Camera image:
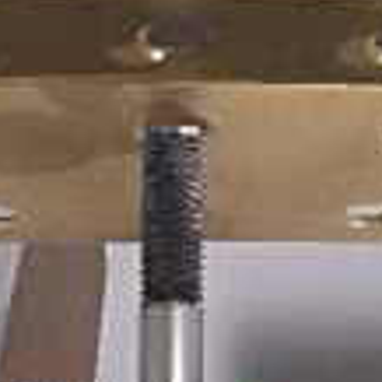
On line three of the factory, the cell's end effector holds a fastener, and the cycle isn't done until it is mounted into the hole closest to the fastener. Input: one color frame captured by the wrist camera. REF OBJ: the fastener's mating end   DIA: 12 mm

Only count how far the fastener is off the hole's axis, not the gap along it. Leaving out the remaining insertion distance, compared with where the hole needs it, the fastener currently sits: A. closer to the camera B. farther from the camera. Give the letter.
A

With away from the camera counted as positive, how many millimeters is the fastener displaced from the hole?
-8.5 mm

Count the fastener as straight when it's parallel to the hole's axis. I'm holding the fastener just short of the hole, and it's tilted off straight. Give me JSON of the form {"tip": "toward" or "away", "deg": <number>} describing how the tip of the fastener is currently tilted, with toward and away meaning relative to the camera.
{"tip": "toward", "deg": 4}

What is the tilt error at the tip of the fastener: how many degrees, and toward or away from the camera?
4° toward the camera
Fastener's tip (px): (173,136)
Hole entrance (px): (175,132)
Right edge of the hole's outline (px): (208,132)
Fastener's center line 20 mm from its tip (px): (172,238)
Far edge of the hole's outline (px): (175,146)
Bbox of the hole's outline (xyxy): [142, 117, 207, 146]
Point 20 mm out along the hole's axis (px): (174,226)
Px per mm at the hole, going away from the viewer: 2.1
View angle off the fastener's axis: 69°
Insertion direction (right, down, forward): [0.00, -0.97, 0.25]
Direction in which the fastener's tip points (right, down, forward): [0.00, -0.98, 0.19]
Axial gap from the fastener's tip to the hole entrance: 5.0 mm
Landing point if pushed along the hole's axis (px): (173,113)
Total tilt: 4°
